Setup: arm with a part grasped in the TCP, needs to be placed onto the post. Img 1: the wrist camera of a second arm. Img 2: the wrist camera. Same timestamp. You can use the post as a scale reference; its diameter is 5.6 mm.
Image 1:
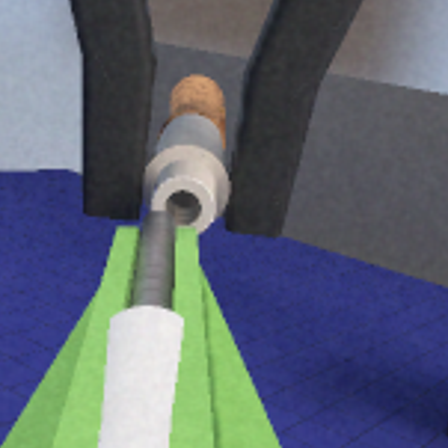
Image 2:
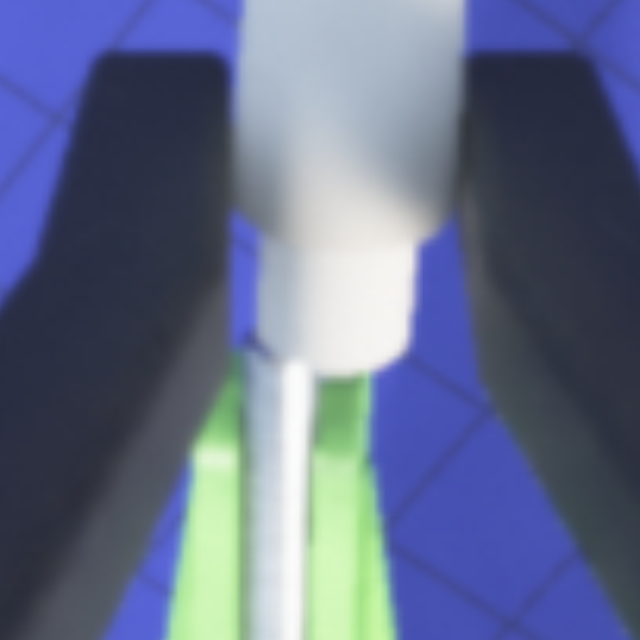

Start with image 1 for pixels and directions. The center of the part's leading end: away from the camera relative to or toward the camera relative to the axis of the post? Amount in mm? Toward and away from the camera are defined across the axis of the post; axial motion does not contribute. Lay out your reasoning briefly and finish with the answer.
Image 1: leading end at (182, 208), post at (159, 226)
Image 2: leading end at (331, 333), post at (280, 339)
Let g be the gap along the axis, d the offset away from image 1's camera, and s the offset to the right in image 1
s ≈ 3.6 mm
In image 1 it looks 3.2 mm out along the axis: 0.32 g - 0.95 d + 0.04 s = 3.2
In image 2 it looks 0.5 mm out along the axis: 0.84 g + 0.54 d - 0.03 s = 0.5
Solving: g = 2.3 mm, d = -2.4 mm
Answer: toward, 2.4 mm

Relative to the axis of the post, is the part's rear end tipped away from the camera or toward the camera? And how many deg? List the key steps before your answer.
Leading end at (182, 208)
50 mm back along its center line: (192, 137)
If it were straight, that would be at (183, 138)
The difference has a component of 1.7 px toward the camera
At about 4.58 px/mm, that's 1.7 / 4.58 = 0.4 mm
Its rear end leans asin(0.4 / 50) = 0° that way
Answer: 0 degrees

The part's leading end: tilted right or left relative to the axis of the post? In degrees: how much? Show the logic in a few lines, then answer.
Leading end at (182, 208)
50 mm back along its center line: (192, 137)
If it were straight, that would be at (183, 138)
The difference has a component of 9.1 px right
At about 4.64 px/mm, that's 9.1 / 4.64 = 2.0 mm
Its rear end leans asin(2.0 / 50) = 2° that way, so its leading end points left
Answer: left, 2 degrees
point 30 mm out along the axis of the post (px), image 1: (163, 175)
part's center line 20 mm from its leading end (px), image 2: (349, 74)
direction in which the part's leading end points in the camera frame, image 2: [-0.04, 0.88, 0.48]
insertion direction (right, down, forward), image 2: [0.00, 0.88, 0.47]
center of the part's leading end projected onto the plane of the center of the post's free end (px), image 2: (330, 360)
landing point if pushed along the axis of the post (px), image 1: (182, 212)
